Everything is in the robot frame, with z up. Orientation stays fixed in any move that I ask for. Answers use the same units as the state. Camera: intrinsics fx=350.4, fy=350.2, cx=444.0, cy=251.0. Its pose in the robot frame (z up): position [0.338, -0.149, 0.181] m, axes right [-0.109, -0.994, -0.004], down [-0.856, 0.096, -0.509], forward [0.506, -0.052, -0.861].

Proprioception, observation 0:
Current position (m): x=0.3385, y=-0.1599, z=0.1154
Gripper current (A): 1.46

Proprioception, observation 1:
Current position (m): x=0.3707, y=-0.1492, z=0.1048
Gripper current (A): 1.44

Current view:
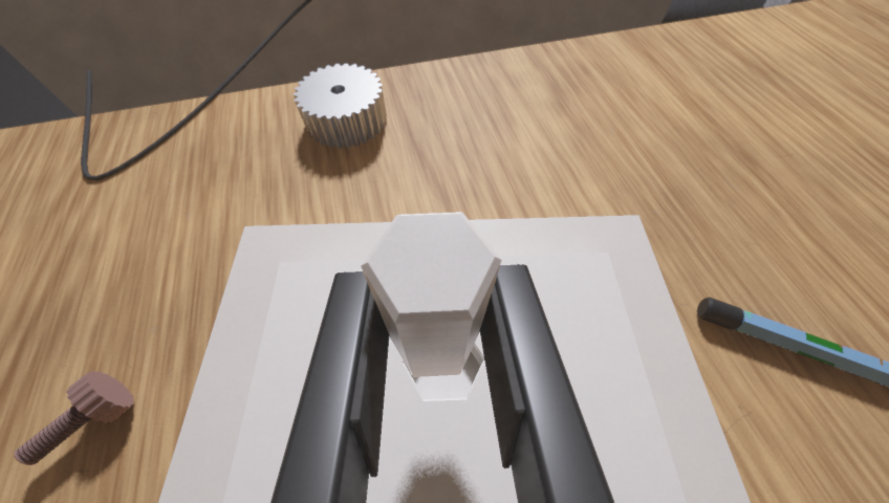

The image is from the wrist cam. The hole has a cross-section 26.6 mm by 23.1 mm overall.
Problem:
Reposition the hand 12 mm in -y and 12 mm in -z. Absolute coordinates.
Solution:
x=0.3707, y=-0.1612, z=0.0928

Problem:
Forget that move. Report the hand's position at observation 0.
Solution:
x=0.3385, y=-0.1599, z=0.1154

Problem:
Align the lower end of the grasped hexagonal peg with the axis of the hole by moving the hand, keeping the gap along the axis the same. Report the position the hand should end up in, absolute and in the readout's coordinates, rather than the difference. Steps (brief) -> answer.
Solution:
Now at x=0.3707, y=-0.1492, z=0.1048
Move by x=0.0005, y=-0.0023, z=0.0000
x: 0.3707 + 0.0005 = 0.3712
y: -0.1492 - 0.0023 = -0.1515
z: 0.1048 + 0.0000 = 0.1048
=> x=0.3712, y=-0.1515, z=0.1048
